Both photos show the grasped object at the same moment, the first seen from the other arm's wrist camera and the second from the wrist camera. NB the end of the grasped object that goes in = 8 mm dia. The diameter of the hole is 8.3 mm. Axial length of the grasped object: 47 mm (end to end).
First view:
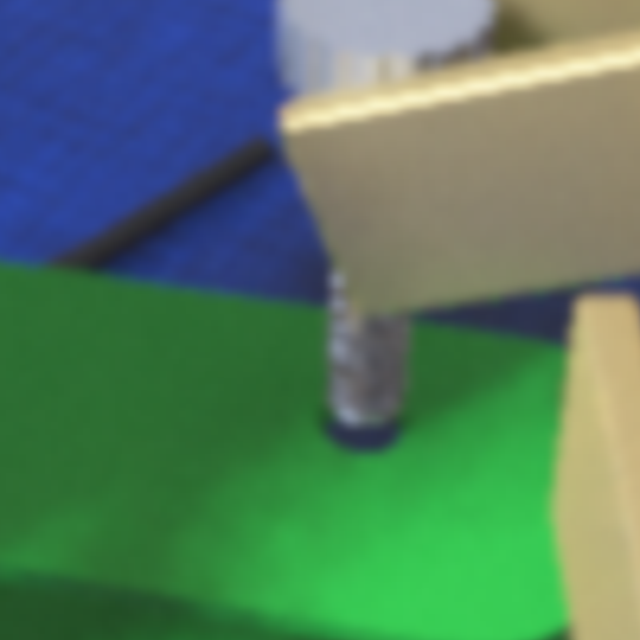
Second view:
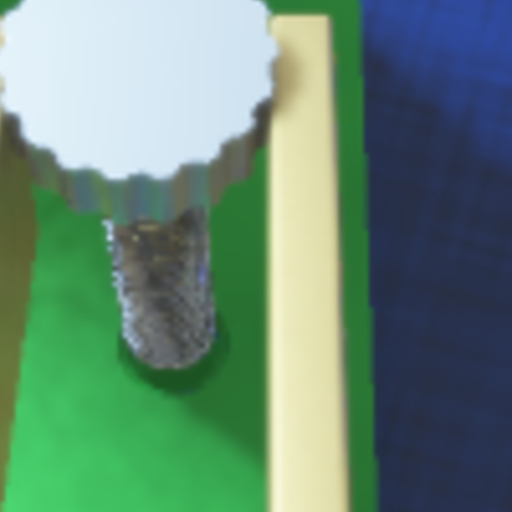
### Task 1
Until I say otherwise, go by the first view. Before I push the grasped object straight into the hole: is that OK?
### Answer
Yes. It's lined up and straight, so guide it straight in.
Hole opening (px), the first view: [364, 421]
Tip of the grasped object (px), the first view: [366, 398]
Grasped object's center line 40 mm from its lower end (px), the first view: [383, 64]
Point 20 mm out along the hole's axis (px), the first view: [373, 267]
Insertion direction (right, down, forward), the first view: [0.00, 0.76, 0.65]
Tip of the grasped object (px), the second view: [170, 329]
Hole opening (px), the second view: [173, 343]
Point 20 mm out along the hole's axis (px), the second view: [161, 245]
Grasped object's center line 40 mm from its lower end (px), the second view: [142, 102]
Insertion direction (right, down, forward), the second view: [0.01, 0.49, 0.87]
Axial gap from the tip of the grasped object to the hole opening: 3.2 mm
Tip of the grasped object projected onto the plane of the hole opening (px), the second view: [172, 343]
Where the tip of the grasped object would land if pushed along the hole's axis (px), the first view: [364, 422]
